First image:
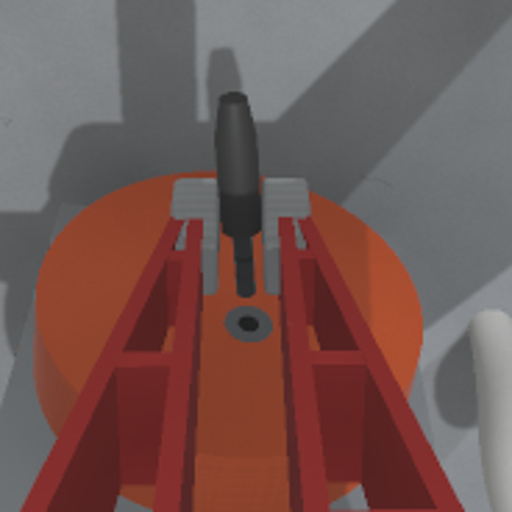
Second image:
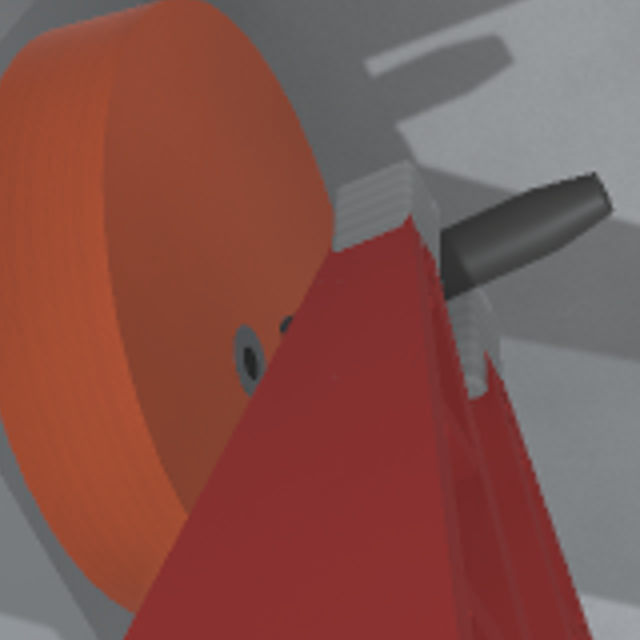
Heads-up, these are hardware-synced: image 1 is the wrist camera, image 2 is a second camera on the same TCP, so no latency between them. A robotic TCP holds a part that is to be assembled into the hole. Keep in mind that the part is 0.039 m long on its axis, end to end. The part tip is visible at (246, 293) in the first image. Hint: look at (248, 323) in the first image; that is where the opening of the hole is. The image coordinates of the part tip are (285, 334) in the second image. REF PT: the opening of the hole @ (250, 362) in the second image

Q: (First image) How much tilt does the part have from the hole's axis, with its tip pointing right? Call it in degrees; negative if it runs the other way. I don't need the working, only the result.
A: 11
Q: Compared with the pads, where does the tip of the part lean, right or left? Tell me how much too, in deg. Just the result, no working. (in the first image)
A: Right, 3°
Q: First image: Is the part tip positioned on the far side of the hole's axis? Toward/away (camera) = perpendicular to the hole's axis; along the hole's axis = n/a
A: Yes
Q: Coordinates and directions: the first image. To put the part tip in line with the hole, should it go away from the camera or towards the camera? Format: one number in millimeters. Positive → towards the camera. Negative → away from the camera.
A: 3
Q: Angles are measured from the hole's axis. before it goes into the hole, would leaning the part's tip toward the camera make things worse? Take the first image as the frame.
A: yes
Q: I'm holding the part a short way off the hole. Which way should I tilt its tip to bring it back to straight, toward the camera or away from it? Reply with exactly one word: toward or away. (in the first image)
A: away
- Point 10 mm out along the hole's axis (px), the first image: (255, 280)
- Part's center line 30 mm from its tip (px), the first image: (236, 145)
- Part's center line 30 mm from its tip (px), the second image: (529, 226)
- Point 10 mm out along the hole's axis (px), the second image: (334, 346)
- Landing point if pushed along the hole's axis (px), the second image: (253, 340)
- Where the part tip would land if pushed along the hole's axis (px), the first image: (243, 310)
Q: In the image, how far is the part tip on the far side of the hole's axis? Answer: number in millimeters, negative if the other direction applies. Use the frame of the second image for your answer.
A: 2
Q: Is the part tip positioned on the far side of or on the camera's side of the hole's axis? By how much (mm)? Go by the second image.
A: Far side, 2 mm
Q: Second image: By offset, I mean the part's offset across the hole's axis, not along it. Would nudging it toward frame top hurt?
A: Yes
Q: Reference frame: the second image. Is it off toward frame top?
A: Yes
